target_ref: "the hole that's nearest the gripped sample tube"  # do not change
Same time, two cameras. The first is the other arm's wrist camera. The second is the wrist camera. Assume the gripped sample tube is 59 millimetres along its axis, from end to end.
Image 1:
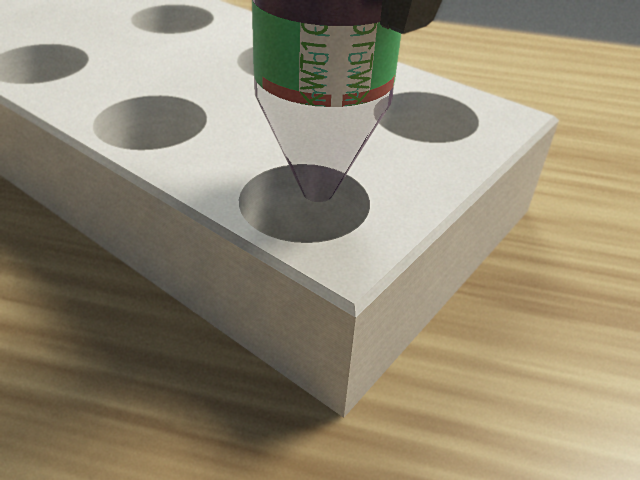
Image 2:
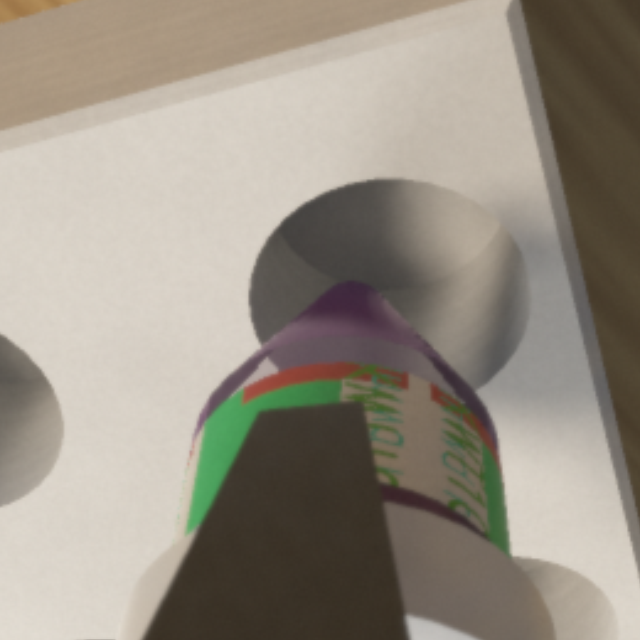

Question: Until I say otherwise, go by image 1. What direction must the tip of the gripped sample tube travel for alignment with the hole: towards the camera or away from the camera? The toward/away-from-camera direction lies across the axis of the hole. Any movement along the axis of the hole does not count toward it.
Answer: Towards
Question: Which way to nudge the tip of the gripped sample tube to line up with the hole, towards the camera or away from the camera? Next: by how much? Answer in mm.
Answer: 3 mm towards
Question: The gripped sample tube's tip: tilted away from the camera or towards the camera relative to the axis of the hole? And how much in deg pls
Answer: 0°
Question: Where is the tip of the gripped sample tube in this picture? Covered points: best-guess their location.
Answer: [318, 193]
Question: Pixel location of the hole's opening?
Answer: [304, 200]
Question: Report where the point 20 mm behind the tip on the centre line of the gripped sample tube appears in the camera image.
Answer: [322, 114]
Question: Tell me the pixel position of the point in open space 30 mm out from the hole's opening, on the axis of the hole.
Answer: [308, 75]
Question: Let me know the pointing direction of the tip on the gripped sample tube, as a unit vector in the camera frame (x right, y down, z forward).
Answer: [-0.05, 0.76, 0.65]
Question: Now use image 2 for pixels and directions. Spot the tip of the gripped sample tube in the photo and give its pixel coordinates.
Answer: [352, 308]
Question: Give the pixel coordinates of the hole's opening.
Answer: [389, 304]
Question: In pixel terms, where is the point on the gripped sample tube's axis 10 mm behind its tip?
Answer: [350, 364]
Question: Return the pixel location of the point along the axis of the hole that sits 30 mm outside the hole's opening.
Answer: [392, 493]
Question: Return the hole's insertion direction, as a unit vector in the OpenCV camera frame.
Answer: [0.00, -0.60, 0.80]
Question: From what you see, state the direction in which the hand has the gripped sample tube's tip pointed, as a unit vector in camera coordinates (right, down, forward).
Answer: [0.01, -0.60, 0.80]
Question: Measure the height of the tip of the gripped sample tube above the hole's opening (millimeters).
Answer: 0
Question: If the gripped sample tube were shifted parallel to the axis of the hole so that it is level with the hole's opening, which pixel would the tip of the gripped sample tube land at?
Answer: [352, 308]
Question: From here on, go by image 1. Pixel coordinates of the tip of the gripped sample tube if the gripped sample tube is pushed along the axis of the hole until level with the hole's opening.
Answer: [317, 193]
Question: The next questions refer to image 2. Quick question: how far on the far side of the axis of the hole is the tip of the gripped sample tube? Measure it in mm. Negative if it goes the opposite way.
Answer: 0
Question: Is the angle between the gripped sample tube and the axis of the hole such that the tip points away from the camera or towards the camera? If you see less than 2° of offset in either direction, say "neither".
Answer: neither
